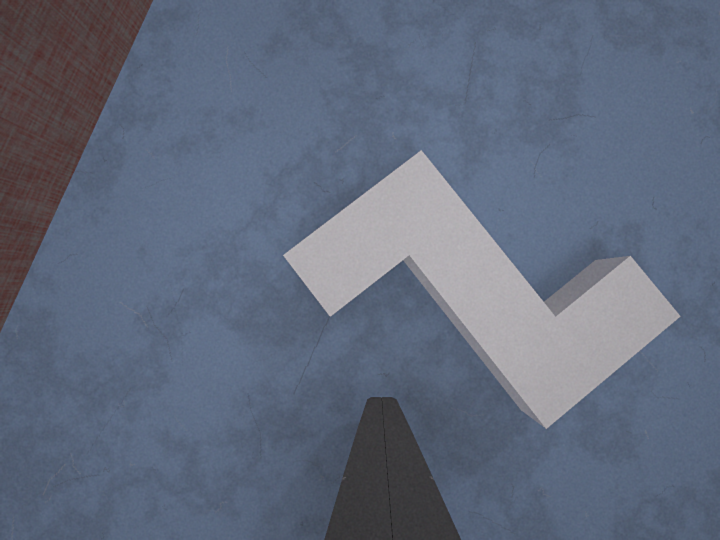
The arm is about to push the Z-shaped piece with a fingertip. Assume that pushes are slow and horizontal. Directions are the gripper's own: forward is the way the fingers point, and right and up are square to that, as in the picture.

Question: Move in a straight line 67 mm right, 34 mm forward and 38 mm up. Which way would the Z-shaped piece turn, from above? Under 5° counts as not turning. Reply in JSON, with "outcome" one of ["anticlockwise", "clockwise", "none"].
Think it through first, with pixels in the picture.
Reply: The push goes from [381, 400] to [545, 273].
In the picture, it goes mostly right.
The center of mass is at [473, 286].
The push's line passes below the center of mass.
Pushing right, below the center of mass, turns it counterclockwise.
Answer: {"outcome": "anticlockwise"}
